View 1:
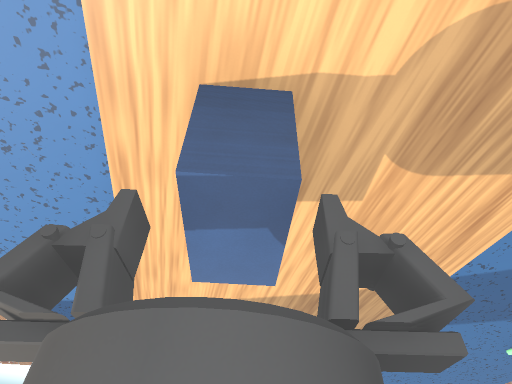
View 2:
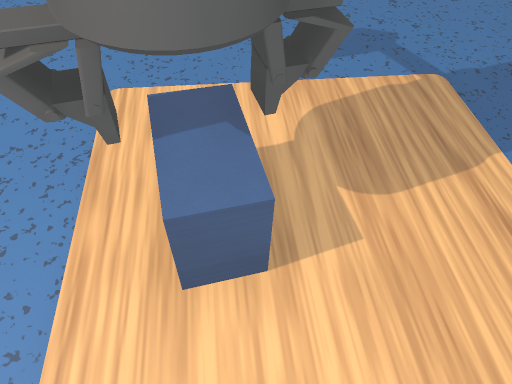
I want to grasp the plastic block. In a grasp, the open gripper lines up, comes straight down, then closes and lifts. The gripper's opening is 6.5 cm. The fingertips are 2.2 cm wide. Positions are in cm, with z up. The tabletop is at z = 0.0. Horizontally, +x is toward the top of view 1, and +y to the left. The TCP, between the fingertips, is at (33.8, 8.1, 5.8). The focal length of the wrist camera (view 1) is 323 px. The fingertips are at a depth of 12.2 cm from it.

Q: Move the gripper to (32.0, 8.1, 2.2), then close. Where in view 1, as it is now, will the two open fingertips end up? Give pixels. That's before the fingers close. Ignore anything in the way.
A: (170, 176) and (303, 179)

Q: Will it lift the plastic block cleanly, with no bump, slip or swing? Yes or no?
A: Yes

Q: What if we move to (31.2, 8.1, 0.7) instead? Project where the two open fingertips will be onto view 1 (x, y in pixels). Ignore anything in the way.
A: (180, 168) and (299, 171)

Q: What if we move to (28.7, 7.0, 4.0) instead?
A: (198, 246) and (321, 249)

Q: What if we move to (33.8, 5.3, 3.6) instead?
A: (222, 171) and (377, 175)

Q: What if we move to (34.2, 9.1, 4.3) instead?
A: (125, 173) and (288, 177)

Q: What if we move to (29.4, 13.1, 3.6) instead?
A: (81, 230) and (205, 233)

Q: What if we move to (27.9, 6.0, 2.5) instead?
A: (221, 232) and (333, 235)

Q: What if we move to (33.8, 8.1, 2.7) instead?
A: (162, 155) and (309, 159)

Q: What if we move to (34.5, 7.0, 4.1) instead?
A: (176, 164) and (341, 168)
